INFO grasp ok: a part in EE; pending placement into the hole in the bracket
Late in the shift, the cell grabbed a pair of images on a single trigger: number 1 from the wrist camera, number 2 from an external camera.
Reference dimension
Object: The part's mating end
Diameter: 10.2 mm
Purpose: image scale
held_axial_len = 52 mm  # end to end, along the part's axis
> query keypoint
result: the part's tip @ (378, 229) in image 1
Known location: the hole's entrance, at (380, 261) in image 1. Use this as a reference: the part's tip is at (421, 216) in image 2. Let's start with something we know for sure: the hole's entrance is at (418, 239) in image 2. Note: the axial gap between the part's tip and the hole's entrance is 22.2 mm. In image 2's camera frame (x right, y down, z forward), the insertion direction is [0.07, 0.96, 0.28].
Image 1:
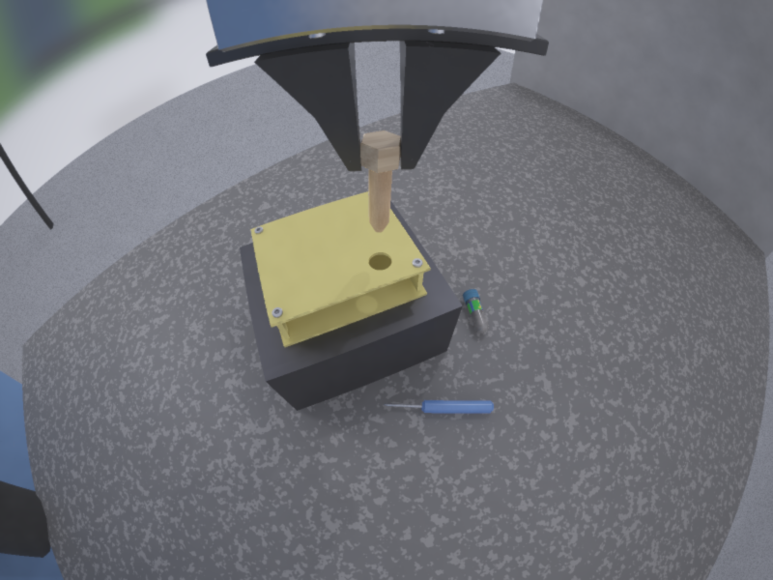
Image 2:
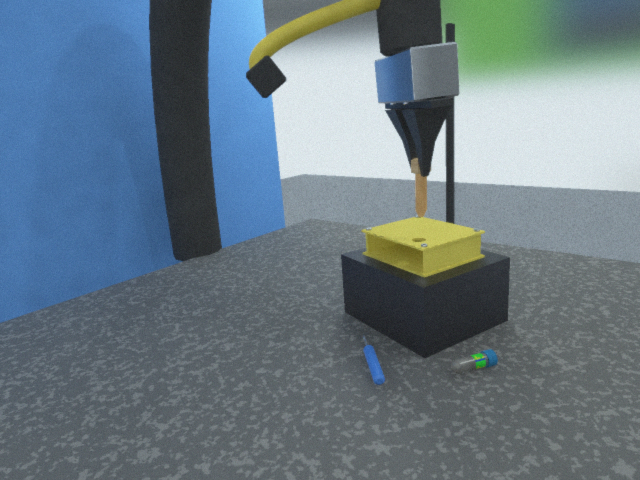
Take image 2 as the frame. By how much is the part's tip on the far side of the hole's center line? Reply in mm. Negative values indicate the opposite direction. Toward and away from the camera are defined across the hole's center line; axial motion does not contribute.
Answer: 1
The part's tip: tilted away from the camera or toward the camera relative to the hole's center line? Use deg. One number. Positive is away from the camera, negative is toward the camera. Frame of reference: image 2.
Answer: 3
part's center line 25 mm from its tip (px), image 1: (379, 190)
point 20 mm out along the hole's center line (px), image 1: (378, 235)
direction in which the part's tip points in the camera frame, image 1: [-0.04, 0.58, 0.82]
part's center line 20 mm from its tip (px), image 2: (421, 194)
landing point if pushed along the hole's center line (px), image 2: (421, 239)
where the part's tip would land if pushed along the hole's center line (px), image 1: (380, 257)
